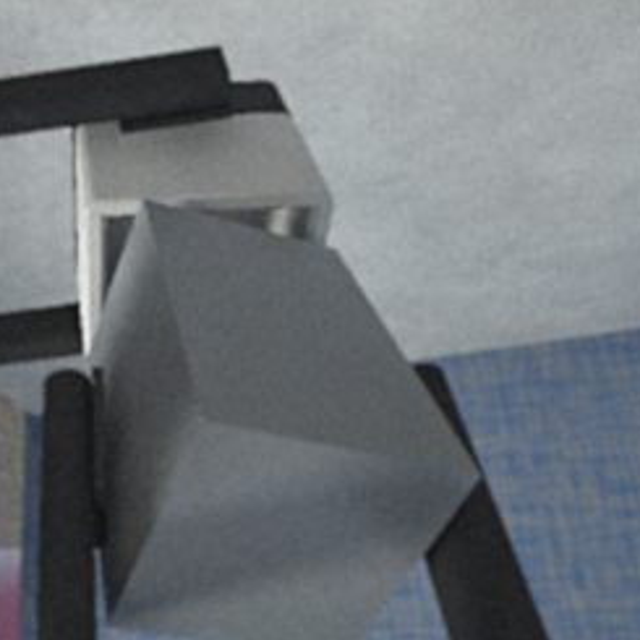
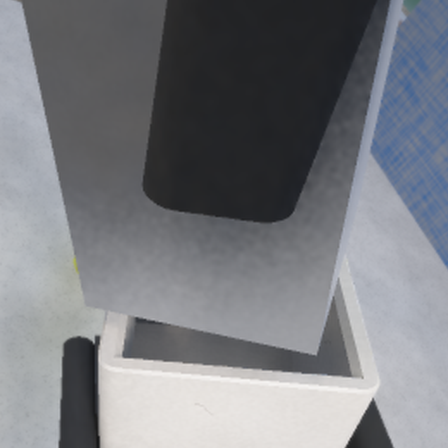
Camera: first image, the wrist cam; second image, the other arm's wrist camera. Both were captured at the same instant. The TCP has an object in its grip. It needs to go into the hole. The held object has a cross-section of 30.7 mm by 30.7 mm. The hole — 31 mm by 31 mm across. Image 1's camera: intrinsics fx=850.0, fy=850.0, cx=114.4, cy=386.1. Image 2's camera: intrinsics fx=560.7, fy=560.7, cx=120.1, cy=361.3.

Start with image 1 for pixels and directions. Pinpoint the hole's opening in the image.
(202, 297)
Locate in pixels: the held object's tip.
(204, 312)
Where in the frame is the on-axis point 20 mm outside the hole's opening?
(225, 383)
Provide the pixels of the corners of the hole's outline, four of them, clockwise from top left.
(107, 219), (313, 210), (283, 363), (106, 373)
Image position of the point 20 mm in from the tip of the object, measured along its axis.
(229, 389)
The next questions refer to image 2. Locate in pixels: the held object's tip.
(226, 257)
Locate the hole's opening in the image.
(233, 287)
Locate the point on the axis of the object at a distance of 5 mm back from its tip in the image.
(227, 228)
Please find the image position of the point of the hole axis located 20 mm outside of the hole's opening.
(259, 165)
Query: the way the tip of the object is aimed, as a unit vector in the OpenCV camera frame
[0.11, 0.68, 0.73]
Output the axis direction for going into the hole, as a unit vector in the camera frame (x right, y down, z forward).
[-0.02, 0.67, 0.74]
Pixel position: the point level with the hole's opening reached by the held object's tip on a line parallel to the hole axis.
(220, 290)
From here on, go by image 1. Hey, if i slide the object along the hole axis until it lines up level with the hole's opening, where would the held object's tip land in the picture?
(197, 288)
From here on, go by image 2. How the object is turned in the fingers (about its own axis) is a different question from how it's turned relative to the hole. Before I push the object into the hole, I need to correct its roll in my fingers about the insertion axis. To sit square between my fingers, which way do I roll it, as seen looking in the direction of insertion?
Counterclockwise
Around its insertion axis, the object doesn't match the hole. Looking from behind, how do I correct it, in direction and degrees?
Counter-clockwise by 18°
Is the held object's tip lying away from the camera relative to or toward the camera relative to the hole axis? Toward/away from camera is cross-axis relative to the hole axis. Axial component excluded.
Toward
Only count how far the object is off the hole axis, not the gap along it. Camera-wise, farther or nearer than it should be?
Nearer
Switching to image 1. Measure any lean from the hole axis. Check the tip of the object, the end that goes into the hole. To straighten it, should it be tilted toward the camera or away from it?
Toward the camera
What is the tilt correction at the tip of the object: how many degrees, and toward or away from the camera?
7° toward the camera
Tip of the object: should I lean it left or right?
Right.
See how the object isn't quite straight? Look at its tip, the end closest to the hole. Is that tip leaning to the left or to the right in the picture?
Left
